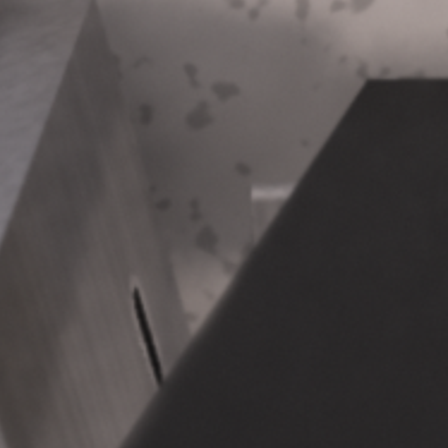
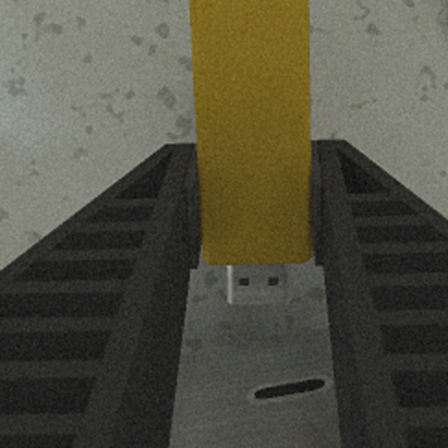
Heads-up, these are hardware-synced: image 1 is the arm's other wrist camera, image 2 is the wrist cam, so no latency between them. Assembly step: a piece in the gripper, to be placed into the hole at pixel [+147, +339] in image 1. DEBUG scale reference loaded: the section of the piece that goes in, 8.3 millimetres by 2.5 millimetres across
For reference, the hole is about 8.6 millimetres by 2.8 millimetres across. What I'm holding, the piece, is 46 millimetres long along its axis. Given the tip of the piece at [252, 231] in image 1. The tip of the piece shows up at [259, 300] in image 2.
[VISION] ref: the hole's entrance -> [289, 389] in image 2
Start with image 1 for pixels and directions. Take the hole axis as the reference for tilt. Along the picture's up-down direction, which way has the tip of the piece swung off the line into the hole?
Upward
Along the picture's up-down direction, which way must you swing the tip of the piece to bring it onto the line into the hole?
Downward
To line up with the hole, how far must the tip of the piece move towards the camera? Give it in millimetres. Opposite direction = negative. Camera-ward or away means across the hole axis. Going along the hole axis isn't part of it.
6.2
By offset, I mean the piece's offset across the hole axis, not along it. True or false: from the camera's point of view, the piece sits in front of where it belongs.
False
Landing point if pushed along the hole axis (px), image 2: [271, 360]
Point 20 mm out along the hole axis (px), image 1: [412, 280]
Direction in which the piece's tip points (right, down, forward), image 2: [0.03, 0.95, 0.32]
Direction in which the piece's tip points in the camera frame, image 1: [-1.00, 0.02, 0.01]
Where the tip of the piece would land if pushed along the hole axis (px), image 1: [150, 253]
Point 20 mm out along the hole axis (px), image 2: [257, 233]
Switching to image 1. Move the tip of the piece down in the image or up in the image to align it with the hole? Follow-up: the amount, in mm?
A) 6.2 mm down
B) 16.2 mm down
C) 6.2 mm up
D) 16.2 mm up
A
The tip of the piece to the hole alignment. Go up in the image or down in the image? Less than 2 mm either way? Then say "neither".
Down
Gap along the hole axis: 8.3 mm
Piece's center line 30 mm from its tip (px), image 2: [251, 72]
